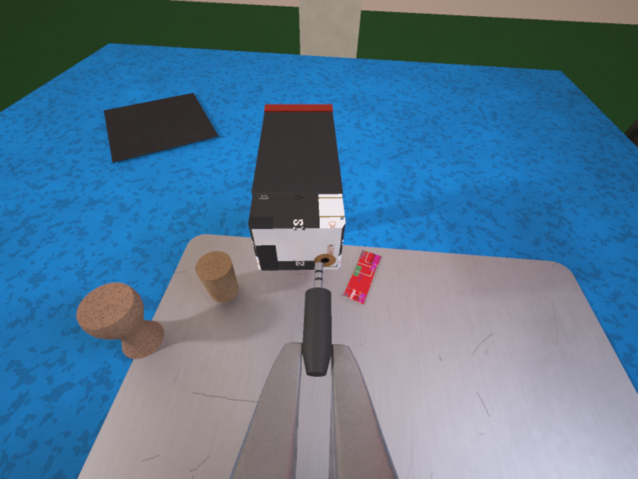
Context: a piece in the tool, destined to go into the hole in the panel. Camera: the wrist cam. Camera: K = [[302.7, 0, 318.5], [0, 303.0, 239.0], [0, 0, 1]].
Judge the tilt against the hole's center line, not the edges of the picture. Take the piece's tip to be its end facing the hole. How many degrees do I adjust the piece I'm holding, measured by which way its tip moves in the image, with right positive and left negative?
-3°
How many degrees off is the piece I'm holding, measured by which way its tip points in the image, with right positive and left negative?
3°
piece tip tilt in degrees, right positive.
3
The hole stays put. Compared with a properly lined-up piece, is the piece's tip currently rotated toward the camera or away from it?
The tip is rotated 3° toward the camera.
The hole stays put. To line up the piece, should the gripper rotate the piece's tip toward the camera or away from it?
Rotate the tip 3° away from the camera.
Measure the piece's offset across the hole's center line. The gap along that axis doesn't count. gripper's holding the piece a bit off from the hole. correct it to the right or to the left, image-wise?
to the right
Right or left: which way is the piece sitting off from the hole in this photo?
left
